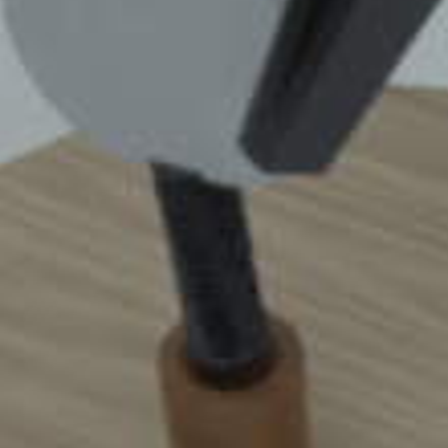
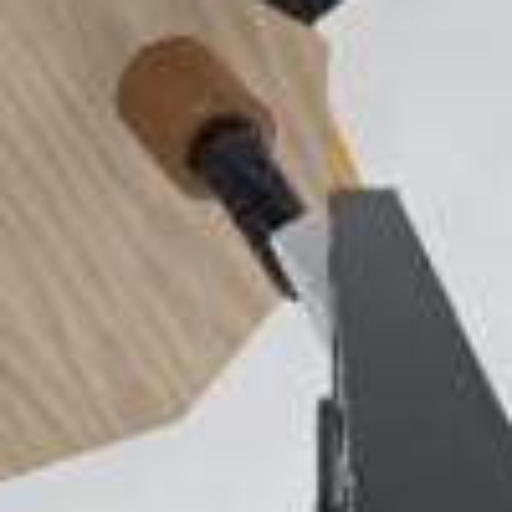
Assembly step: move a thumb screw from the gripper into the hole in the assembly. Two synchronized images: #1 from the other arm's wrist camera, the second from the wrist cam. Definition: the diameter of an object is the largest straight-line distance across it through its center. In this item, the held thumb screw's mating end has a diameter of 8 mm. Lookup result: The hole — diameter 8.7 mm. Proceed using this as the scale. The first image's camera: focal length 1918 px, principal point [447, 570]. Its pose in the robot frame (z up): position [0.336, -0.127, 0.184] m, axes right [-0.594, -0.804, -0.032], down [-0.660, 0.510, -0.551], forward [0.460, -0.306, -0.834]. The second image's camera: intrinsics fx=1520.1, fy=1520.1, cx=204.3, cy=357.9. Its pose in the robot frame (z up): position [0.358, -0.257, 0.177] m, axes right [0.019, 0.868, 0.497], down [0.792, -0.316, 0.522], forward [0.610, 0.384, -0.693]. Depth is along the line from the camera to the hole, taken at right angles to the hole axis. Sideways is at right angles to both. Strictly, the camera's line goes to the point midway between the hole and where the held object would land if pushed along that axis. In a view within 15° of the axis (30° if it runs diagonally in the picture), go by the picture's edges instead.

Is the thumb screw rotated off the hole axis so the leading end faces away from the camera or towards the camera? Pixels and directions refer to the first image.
Towards
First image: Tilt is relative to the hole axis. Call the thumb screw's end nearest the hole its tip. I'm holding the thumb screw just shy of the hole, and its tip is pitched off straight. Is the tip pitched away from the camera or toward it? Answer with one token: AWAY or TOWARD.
TOWARD
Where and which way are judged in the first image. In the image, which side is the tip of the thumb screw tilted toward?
Right
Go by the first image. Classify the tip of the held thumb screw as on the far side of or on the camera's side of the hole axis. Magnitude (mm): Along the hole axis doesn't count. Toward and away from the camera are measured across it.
0.0 mm
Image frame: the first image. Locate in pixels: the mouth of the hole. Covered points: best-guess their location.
[230, 354]
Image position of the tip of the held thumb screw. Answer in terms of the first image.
[229, 342]
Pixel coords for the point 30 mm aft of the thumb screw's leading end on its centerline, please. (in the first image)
[174, 65]
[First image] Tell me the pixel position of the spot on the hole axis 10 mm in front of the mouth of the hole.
[222, 279]
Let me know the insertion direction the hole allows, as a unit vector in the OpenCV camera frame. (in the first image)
[-0.01, 0.61, 0.79]
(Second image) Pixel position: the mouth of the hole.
[223, 149]
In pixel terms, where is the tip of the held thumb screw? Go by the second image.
[229, 156]
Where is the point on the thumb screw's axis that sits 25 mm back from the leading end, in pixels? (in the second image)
[327, 298]
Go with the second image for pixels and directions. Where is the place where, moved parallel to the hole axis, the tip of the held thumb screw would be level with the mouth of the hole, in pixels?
[223, 150]
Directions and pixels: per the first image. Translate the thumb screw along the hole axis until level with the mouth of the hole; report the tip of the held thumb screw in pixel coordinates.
[230, 354]
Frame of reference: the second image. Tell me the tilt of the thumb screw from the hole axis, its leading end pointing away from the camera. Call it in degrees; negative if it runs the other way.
-7.4
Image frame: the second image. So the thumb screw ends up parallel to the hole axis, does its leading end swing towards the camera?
No
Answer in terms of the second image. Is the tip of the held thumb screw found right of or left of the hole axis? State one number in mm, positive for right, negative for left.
0.0
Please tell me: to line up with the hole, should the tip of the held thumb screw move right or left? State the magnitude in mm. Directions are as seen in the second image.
0.0 mm
